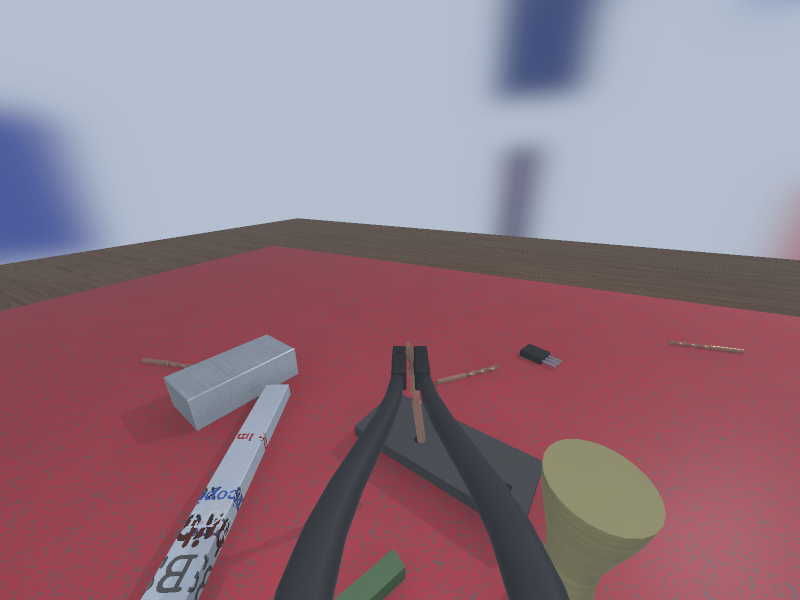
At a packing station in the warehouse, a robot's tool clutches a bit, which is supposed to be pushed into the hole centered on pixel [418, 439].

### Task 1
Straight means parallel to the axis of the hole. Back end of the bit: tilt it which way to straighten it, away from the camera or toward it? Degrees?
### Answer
Away from the camera, 4°

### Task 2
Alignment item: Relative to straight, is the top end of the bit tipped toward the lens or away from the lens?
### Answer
The top end is tipped 4° toward the lens.

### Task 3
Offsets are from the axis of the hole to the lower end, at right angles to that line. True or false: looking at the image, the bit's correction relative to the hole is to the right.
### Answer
False

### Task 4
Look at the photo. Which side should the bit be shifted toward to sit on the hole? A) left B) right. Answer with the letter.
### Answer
A

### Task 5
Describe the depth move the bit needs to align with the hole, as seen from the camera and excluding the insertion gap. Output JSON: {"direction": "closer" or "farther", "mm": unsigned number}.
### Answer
{"direction": "farther", "mm": 13.1}

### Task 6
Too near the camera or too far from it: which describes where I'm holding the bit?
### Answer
Too near the camera.

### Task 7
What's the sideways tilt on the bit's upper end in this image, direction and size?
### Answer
Left, 7°

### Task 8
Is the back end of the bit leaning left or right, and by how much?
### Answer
Left, 7°

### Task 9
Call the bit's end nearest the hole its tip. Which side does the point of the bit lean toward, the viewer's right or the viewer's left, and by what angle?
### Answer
The viewer's right, 7°
